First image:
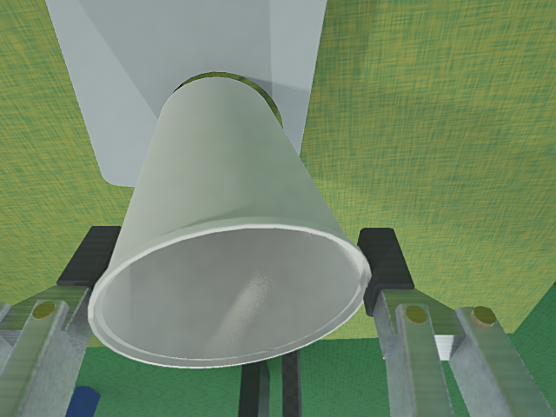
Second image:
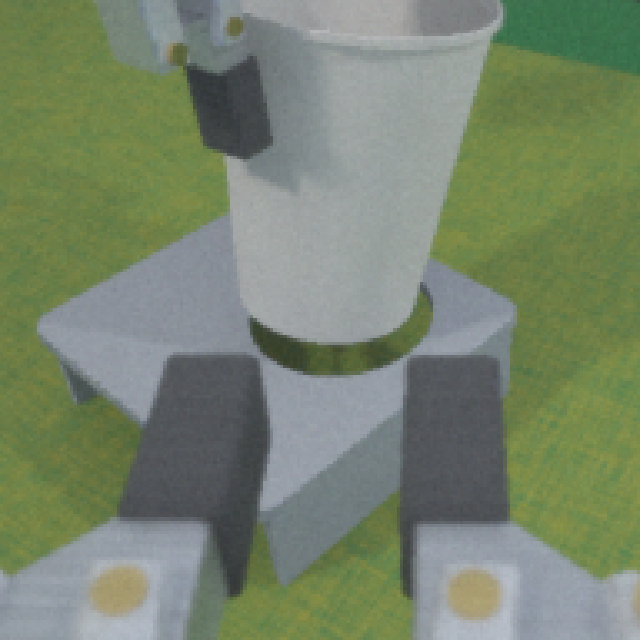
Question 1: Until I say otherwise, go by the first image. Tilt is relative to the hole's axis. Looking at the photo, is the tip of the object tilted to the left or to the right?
To the left.
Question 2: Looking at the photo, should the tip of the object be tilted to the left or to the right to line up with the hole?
To the right.
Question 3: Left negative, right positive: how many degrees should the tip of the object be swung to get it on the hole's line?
12°
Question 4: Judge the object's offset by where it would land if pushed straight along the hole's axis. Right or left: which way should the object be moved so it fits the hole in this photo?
right
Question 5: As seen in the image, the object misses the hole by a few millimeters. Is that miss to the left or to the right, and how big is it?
To the left, 2.4 mm
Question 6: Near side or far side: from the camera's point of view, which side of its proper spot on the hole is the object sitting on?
Near side
